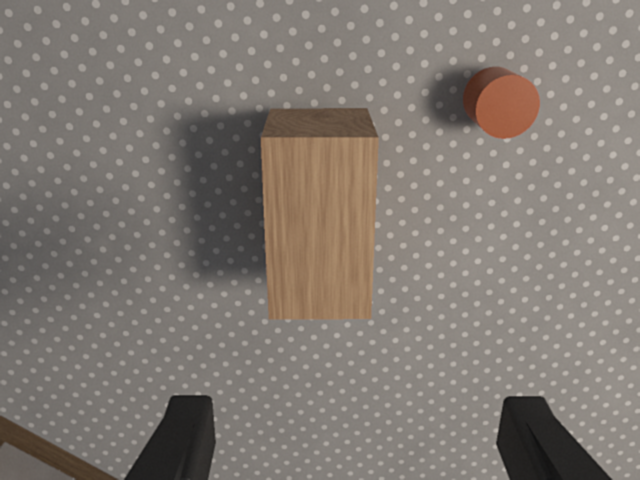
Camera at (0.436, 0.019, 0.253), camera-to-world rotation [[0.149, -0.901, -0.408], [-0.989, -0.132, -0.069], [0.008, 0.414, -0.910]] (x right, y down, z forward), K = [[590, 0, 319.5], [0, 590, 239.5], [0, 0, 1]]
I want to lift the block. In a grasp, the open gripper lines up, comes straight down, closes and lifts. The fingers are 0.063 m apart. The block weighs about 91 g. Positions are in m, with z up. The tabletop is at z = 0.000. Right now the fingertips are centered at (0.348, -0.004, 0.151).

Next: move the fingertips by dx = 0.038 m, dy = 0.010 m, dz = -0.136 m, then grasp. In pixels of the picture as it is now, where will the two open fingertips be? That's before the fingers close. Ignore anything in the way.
(249, 112) and (405, 113)

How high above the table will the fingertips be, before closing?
0.015 m

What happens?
It's held firmly, and lifts cleanly.
